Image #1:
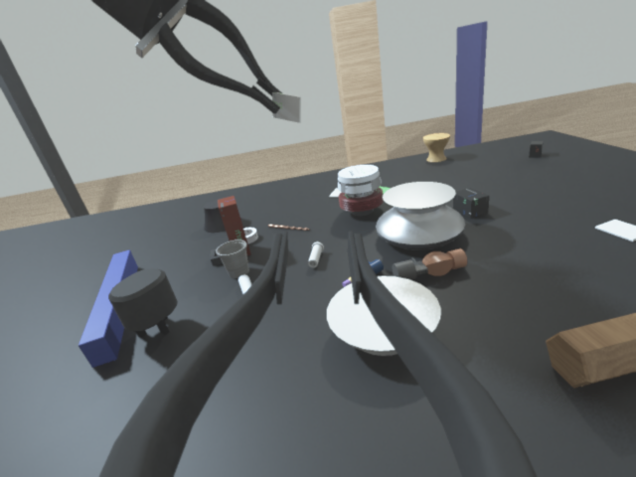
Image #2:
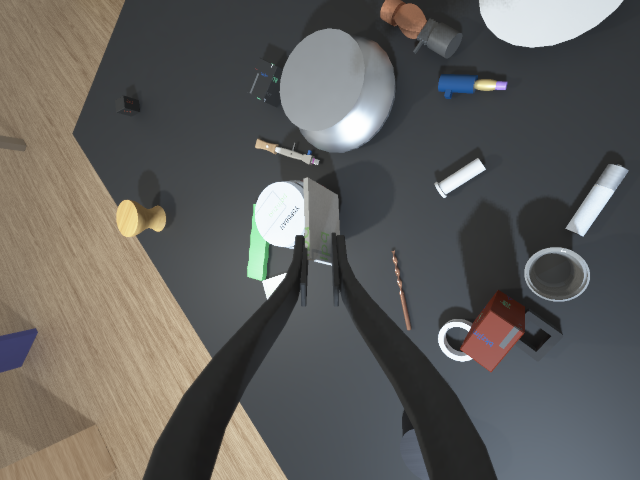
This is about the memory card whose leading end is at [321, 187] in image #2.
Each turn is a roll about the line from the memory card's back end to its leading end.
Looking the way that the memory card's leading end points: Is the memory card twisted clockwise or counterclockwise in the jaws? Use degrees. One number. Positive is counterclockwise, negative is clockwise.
31.9
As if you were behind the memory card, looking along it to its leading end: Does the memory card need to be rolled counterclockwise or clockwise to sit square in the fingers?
clockwise
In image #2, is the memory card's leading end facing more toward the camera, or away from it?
away
